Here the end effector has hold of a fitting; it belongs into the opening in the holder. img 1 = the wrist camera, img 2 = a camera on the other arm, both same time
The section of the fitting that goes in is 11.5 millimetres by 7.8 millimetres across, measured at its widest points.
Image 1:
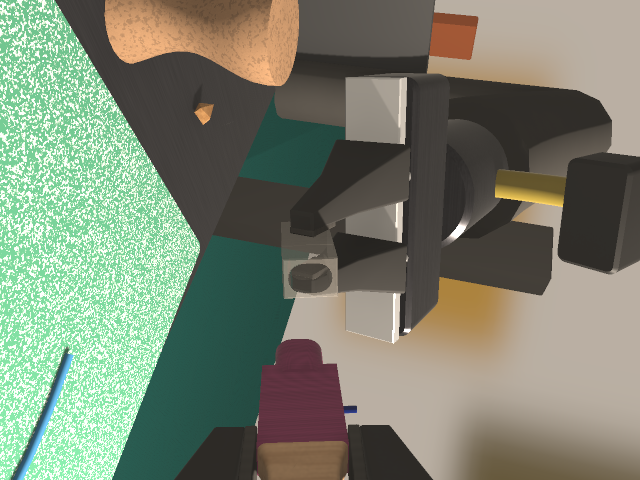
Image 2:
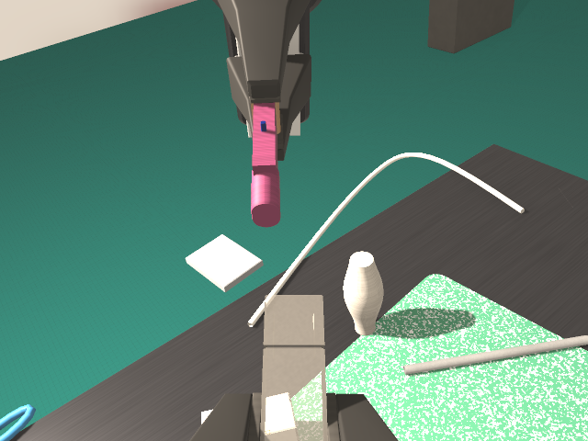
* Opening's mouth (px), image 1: (310, 278)
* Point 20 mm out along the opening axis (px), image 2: (294, 236)
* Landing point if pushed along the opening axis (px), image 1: (295, 302)
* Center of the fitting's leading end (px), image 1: (298, 352)
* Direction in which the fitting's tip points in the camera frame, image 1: [-0.06, -0.34, 0.94]
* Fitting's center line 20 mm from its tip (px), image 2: (265, 160)
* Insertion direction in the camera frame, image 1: [-0.07, -0.31, 0.95]
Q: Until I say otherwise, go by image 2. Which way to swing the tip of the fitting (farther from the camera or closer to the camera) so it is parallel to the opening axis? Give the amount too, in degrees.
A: 1° farther
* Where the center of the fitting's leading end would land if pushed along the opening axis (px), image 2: (262, 317)
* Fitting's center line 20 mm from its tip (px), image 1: (300, 400)
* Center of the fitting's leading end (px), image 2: (265, 215)
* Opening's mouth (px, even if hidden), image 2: (294, 309)
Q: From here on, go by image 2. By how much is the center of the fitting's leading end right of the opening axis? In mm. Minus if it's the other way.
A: -7.4
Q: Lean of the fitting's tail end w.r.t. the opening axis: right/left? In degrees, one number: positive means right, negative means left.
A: -2
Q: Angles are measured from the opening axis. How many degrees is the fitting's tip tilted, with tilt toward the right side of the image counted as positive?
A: 2°
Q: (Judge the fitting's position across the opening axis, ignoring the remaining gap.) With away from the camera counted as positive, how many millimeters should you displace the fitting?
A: -4.9 mm
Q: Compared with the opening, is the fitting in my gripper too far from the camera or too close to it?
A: It's too far from the camera.
